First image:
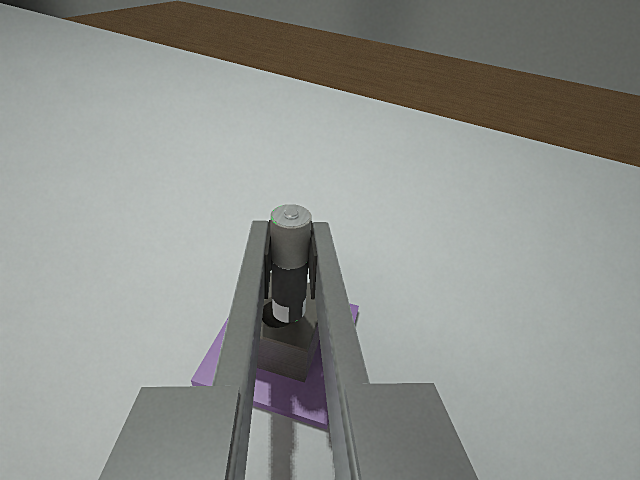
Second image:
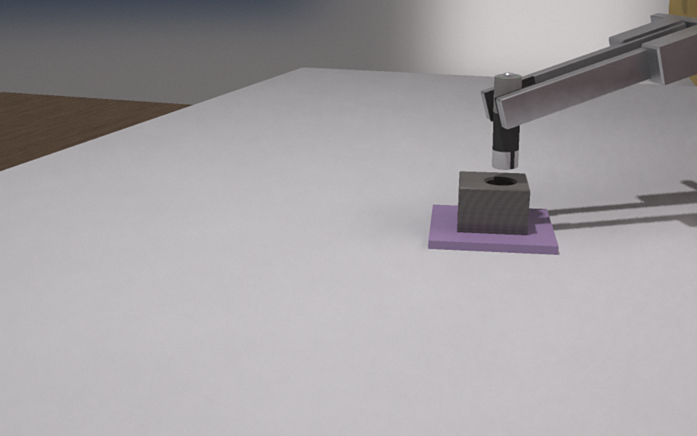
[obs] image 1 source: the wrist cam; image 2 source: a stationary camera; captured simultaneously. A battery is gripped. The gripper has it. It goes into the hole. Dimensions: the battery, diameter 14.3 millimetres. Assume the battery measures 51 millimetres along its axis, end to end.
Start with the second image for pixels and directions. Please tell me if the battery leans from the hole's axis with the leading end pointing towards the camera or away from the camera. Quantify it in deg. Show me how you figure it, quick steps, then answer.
If it were straight, the battery would be seen about 75° from end-on
It's seen about 74° from end-on
Its upper end leans 75 - 74 = 1° towards the camera, so its leading end points away from the camera
So: away, 1 degree
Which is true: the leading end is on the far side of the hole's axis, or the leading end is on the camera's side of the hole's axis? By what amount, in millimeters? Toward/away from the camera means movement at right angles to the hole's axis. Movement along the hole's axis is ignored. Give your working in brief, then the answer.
The second image: leading end at (505, 166), hole at (500, 181)
The first image: leading end at (288, 309), hole at (277, 311)
Let g be the gap along the axis, d the offset away from the second image's camera, and s the offset to the right in the second image
s ≈ 2.0 mm
In the second image it looks 8.0 mm out along the axis: 0.96 g + 0.27 d = 8.0
In the first image it looks 4.7 mm across the axis (right is positive): 0.91 d - 0.41 s = 4.7
Solving: g = 6.6 mm, d = 6.1 mm
So: far side, 6.1 mm
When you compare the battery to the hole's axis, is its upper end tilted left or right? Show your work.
Leading end at (505, 166)
50 mm back along its center line: (508, 75)
If it were straight, that would be at (510, 75)
The difference has a component of 2.6 px left
At about 1.92 px/mm, that's 2.6 / 1.92 = 1.4 mm
Its upper end leans asin(1.4 / 50) = 2° that way, so its leading end points right
So: left
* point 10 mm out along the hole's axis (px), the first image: (277, 297)
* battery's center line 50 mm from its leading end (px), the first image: (291, 215)
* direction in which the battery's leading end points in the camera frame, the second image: [0.03, 0.94, 0.33]
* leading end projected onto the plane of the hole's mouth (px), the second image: (504, 178)
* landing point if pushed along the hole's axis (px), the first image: (288, 319)
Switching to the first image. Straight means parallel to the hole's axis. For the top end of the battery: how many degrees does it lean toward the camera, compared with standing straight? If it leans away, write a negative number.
-2°
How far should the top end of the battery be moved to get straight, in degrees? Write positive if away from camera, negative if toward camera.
-2°
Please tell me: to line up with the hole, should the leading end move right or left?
left
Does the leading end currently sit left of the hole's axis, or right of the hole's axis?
right
